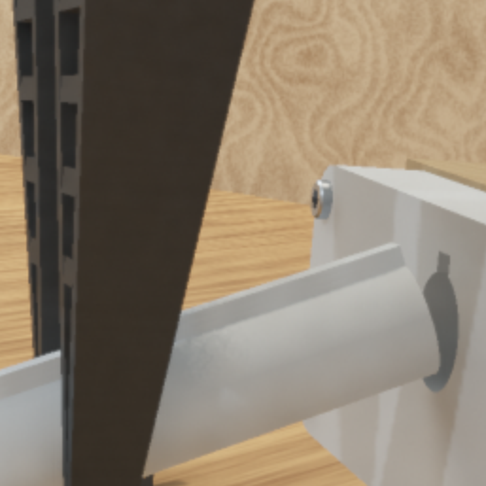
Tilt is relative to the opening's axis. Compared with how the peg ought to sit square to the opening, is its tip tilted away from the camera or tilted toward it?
Toward it
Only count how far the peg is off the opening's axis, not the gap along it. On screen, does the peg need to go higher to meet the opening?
No
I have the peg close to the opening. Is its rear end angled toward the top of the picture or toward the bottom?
Bottom
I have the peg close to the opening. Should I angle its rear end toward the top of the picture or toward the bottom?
Top
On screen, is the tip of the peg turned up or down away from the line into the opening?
up
